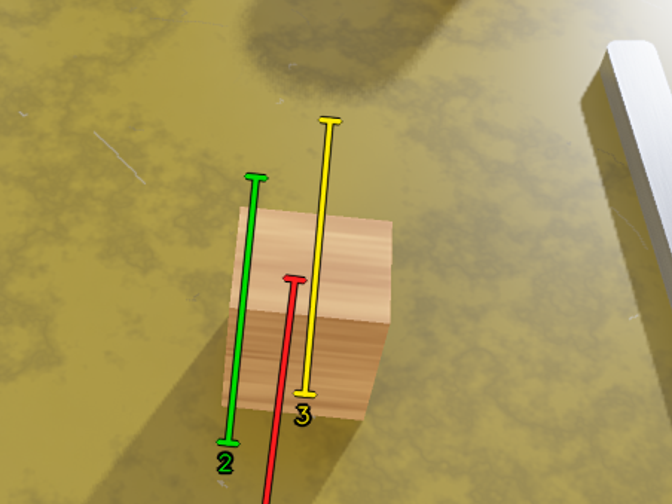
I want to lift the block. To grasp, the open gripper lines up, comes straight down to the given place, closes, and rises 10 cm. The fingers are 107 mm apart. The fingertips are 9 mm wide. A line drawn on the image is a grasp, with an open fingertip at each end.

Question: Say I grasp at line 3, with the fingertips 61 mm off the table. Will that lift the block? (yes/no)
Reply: no
